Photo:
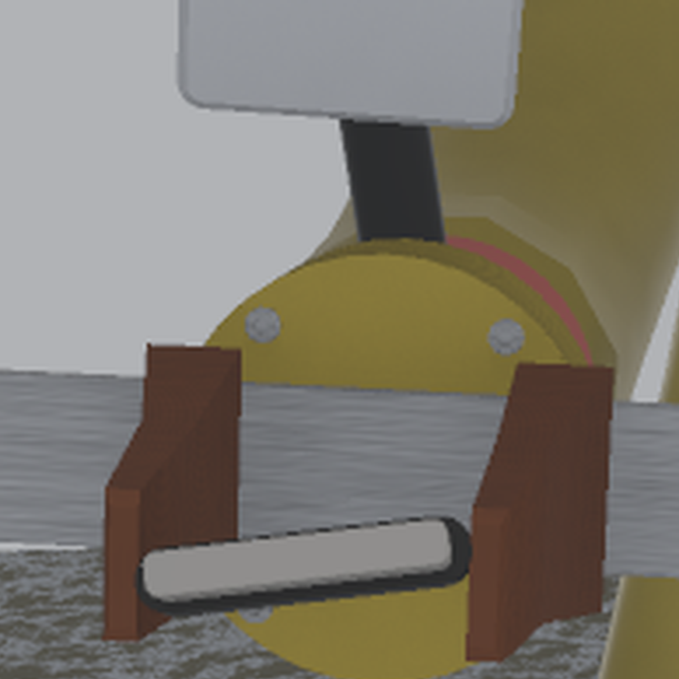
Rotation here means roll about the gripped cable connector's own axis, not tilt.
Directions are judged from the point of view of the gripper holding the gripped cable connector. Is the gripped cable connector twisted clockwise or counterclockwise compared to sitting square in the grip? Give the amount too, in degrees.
clockwise, 9.8°
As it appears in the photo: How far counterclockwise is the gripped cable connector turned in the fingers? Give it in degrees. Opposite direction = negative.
9.8
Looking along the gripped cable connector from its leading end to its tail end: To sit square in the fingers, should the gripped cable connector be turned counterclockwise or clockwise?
clockwise
